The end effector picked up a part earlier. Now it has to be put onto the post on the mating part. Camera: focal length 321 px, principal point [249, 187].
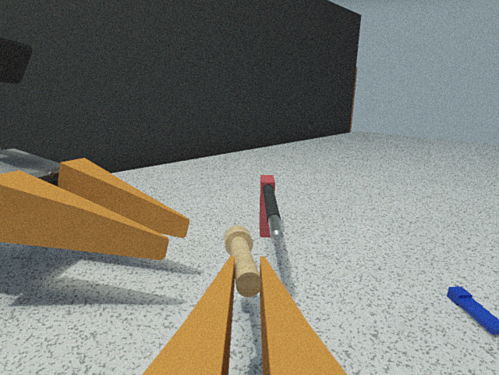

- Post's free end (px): [277, 237]
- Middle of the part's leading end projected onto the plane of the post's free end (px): [237, 236]
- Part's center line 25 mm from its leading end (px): [240, 249]
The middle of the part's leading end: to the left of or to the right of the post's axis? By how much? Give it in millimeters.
27 mm left
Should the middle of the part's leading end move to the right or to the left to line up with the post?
Right
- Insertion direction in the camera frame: [0.00, -0.28, 0.96]
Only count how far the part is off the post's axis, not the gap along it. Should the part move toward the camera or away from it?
away
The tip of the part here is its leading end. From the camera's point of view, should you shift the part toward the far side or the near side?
The far side
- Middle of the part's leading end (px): [237, 237]
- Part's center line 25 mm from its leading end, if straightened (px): [235, 255]
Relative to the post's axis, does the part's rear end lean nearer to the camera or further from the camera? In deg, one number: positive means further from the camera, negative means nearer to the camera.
-8.1
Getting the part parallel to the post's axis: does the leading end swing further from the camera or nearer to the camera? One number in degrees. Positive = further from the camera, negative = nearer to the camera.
-8.1
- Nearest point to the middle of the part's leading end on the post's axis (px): [277, 238]
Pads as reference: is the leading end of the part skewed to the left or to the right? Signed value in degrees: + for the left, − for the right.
6.3
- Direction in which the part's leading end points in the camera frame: [-0.11, -0.14, 0.98]
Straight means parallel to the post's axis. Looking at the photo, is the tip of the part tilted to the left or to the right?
To the left.
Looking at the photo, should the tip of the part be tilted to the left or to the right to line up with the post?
To the right.
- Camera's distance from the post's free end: 22.5 cm
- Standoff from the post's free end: 2 mm
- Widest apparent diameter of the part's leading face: 26 px
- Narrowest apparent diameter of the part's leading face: 25 px
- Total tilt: 10.6 degrees
